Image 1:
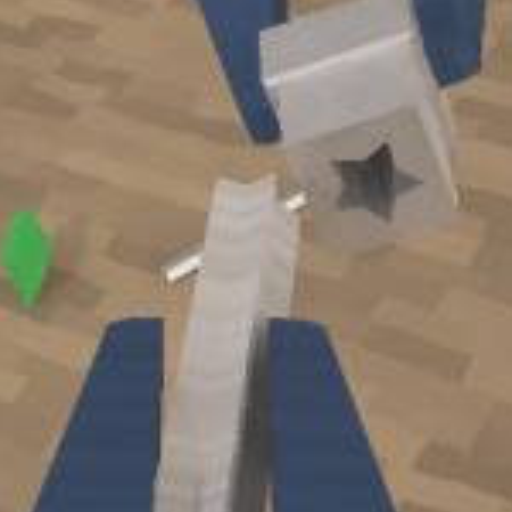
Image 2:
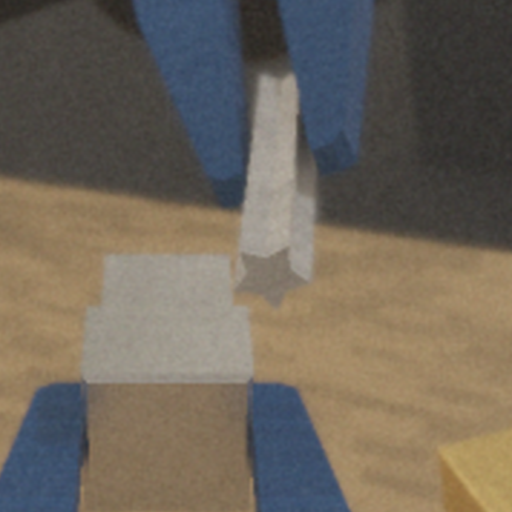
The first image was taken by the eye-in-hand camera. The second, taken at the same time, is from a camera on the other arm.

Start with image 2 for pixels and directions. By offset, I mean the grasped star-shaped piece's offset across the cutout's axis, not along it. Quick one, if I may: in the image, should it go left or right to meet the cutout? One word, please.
left

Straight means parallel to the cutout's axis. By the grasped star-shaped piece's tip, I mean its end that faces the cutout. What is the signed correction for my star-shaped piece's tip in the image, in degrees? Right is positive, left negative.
7°

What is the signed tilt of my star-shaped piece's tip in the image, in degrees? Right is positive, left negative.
-7°

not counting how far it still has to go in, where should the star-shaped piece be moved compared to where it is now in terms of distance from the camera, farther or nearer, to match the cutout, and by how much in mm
farther, 2.2 mm

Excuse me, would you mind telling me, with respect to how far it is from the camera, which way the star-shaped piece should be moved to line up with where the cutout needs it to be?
Farther from the camera
